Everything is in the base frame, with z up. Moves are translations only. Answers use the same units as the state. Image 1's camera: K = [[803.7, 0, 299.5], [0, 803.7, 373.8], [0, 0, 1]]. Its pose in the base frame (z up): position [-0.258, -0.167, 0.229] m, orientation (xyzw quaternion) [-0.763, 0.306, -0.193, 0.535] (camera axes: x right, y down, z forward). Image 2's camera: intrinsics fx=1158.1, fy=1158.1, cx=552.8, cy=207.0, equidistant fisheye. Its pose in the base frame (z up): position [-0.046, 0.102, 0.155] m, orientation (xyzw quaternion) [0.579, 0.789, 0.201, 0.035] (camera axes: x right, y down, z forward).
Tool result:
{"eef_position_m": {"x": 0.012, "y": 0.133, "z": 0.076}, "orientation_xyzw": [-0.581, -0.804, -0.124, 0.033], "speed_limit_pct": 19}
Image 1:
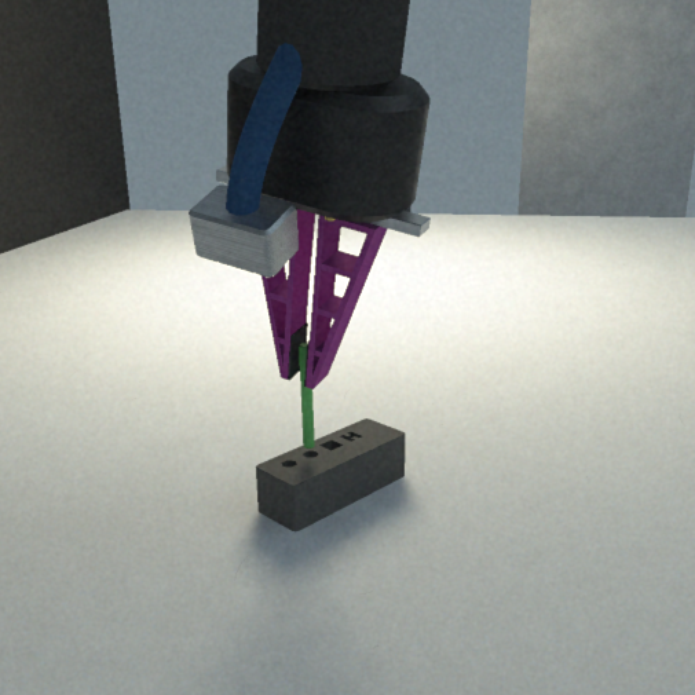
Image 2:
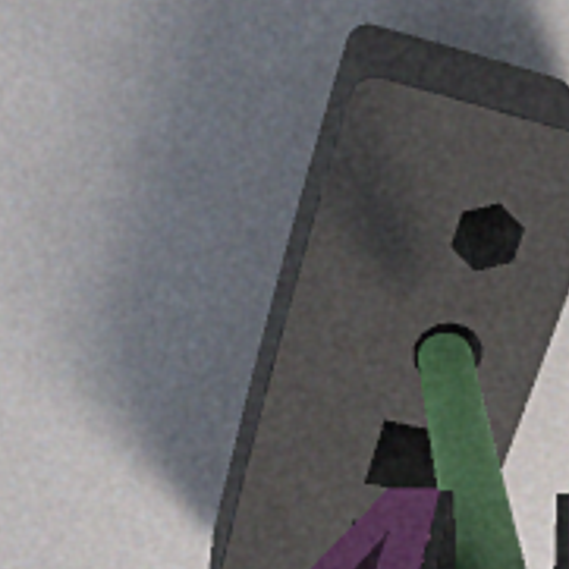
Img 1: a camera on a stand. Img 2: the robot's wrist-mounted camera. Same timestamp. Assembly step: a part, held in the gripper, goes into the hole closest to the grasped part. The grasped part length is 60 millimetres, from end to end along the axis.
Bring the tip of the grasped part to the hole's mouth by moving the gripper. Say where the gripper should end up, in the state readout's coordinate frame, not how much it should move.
{"x": 0.015, "y": 0.135, "z": 0.070}

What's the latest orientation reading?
[-0.581, -0.804, -0.124, 0.033]
